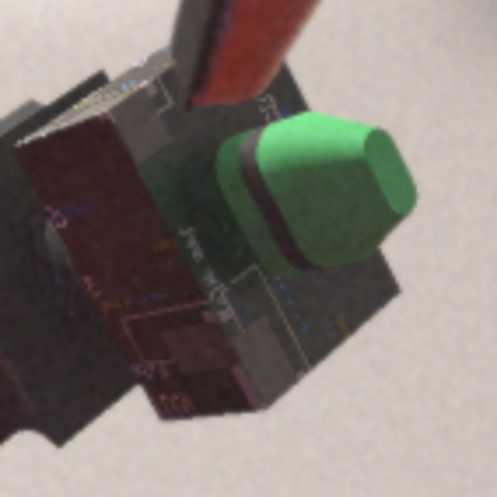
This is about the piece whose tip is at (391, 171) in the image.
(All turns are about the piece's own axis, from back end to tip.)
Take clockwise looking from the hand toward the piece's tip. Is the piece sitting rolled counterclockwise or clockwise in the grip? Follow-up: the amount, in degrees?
7° counterclockwise
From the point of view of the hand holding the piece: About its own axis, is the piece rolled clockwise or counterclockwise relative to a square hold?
counterclockwise
